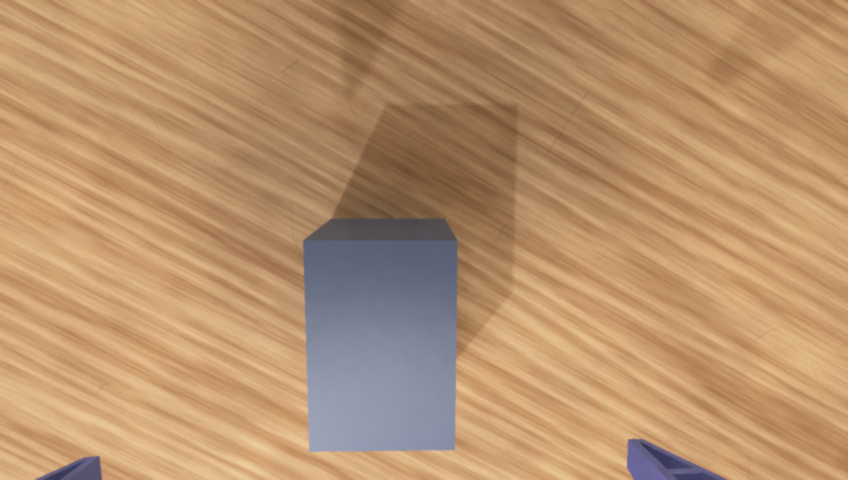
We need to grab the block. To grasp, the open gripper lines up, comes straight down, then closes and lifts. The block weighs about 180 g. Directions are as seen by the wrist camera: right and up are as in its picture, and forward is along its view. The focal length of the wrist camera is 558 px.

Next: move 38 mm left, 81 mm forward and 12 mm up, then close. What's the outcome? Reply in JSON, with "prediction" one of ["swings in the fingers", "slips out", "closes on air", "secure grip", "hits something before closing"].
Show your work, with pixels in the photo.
Open fingertips: (126, 340) and (436, 331)
Their height above the table: 39 mm
Way in: a finger hits the block at (449, 344).
Answer: {"prediction": "hits something before closing"}

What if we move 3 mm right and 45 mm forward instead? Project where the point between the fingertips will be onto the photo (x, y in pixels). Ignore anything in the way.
(393, 400)

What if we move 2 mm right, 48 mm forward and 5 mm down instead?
(390, 415)

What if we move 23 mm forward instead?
(375, 425)

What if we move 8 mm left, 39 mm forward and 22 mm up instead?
(353, 327)

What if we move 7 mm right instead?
(399, 462)
